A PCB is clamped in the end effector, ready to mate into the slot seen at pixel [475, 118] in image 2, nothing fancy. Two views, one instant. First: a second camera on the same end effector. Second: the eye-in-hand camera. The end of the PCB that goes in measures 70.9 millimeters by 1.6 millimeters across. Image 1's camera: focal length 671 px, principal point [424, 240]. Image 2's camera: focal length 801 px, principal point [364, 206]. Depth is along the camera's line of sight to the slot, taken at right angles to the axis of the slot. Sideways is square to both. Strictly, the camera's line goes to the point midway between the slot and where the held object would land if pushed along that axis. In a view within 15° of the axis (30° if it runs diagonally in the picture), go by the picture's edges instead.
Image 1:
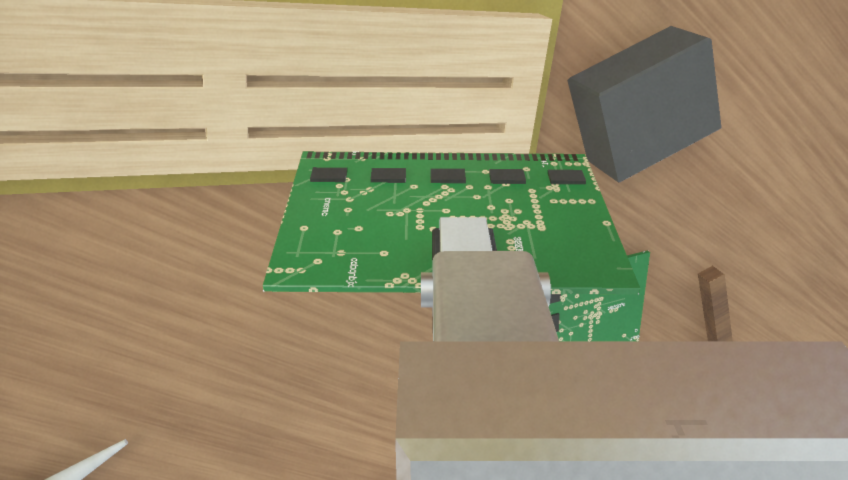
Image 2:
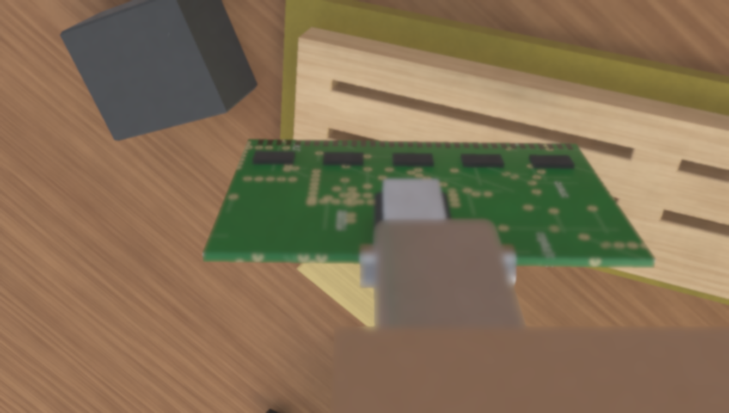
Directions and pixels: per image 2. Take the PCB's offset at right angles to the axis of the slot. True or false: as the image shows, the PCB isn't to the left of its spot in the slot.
False
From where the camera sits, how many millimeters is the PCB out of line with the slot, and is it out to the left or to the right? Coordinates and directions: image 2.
9 mm, to the left
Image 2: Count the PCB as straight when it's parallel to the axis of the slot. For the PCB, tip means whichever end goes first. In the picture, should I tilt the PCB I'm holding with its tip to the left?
No
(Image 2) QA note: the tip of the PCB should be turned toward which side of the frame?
Right
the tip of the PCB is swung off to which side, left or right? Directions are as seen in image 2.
left
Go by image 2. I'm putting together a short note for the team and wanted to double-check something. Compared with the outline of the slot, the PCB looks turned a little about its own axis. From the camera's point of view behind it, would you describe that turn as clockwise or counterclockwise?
Counterclockwise
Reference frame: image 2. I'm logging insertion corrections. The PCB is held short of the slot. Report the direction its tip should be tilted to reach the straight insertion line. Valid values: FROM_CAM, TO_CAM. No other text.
TO_CAM
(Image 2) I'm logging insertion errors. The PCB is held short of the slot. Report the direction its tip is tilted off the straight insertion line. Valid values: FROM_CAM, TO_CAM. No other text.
FROM_CAM
